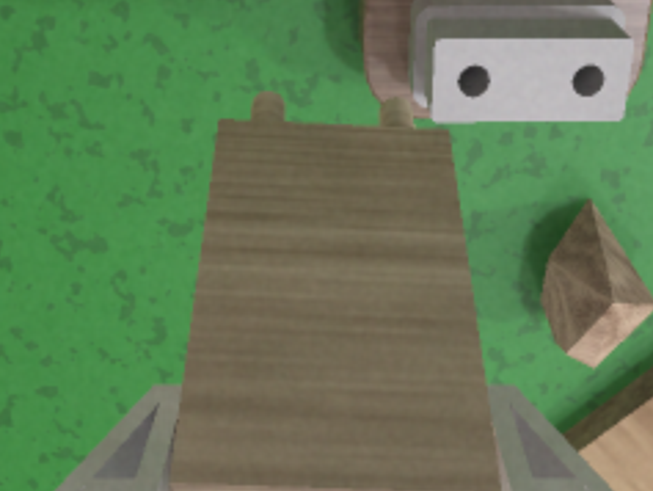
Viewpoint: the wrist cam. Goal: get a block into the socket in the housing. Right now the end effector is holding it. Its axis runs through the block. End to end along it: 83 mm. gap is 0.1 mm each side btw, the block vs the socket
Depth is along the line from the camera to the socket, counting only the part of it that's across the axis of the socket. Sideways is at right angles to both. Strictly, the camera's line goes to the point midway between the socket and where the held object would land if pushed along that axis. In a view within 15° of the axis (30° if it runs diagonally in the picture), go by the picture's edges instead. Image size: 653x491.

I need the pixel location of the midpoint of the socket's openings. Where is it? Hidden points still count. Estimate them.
(531, 81)

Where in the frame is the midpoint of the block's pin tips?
(332, 107)

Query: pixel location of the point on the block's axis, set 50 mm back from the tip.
(333, 314)

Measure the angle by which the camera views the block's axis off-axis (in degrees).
29 deg

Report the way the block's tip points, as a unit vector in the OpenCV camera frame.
[0.00, -0.71, 0.71]

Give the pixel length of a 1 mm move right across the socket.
6.1

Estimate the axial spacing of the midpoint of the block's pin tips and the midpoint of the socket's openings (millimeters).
19.7 mm

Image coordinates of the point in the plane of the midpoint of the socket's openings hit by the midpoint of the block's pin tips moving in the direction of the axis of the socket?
(329, 71)

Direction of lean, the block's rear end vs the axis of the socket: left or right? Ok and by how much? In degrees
Left, 5 deg

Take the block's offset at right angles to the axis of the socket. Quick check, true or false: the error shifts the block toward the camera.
True

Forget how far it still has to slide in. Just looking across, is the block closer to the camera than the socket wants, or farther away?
closer

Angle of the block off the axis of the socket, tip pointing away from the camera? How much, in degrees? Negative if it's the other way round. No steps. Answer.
-11
